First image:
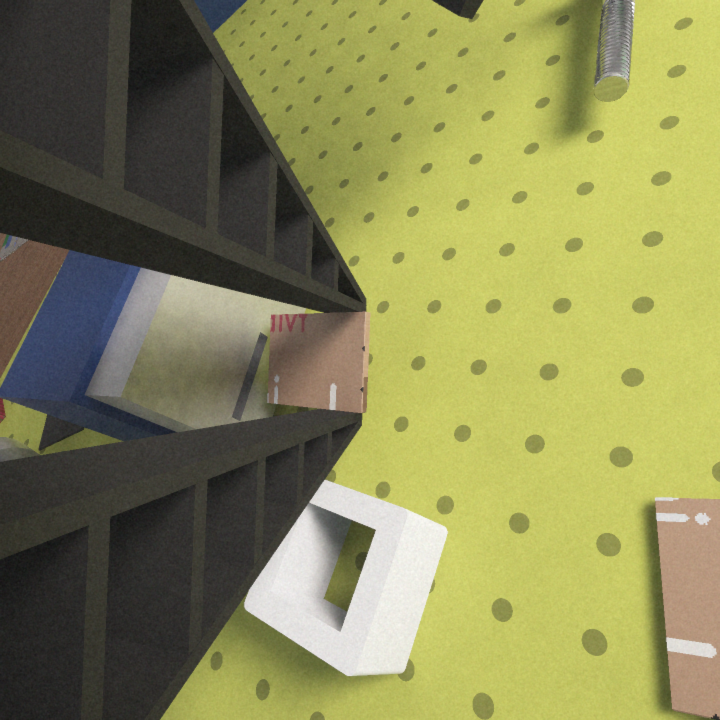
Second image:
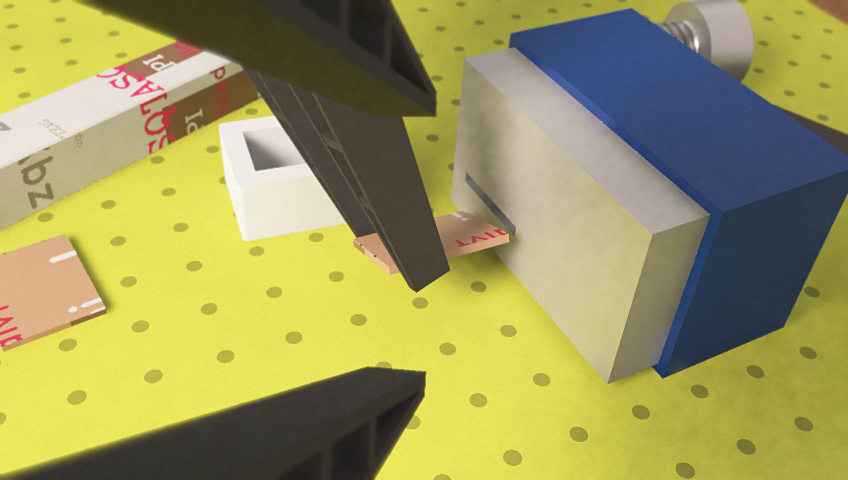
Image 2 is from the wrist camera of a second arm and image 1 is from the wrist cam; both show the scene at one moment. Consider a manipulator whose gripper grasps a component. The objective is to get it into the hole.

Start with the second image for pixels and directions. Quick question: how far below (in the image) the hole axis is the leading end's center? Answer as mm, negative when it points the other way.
5
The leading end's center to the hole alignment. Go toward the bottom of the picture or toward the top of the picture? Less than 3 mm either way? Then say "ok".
up
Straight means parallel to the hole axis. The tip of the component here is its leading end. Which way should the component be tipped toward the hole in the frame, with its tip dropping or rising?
rising
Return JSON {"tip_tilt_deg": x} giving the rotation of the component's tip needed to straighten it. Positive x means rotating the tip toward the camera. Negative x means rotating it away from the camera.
{"tip_tilt_deg": -2}
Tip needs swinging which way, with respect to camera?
Away from the camera.
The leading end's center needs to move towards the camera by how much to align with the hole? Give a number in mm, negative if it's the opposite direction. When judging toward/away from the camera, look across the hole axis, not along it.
-3
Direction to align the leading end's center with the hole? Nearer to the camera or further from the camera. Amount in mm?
further, 3 mm
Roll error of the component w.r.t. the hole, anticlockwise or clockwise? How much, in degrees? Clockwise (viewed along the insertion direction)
anticlockwise, 23°
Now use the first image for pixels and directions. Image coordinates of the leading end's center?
[271, 358]
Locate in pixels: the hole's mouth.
[250, 375]
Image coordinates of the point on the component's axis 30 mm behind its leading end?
[359, 362]
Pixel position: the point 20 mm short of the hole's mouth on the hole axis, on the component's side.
[306, 376]
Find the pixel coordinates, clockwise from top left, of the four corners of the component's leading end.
[270, 314], [275, 315], [272, 402], [266, 402]
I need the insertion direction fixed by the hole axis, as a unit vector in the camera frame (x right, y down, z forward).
[-0.82, 0.01, 0.58]
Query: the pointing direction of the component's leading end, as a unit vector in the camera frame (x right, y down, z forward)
[-0.81, -0.03, 0.59]
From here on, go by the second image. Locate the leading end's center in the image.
[486, 225]
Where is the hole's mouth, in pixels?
[489, 203]
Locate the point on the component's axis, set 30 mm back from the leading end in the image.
[377, 254]
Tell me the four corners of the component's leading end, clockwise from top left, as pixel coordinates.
[464, 210], [509, 233], [510, 241], [465, 217]
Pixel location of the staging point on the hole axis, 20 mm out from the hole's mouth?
[421, 223]
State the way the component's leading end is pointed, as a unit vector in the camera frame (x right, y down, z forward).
[0.90, -0.24, 0.35]
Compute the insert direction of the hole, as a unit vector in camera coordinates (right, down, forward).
[0.88, -0.27, 0.38]
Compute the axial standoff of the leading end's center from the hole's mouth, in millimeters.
4 mm
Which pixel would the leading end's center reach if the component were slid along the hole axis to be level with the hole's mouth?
[500, 220]
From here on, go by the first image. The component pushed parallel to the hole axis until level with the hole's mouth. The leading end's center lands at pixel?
[260, 358]
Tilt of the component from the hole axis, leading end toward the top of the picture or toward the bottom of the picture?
up
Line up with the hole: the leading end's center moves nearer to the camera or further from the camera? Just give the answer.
nearer
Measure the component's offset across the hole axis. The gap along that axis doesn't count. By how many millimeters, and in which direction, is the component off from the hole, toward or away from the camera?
4 mm away from the camera
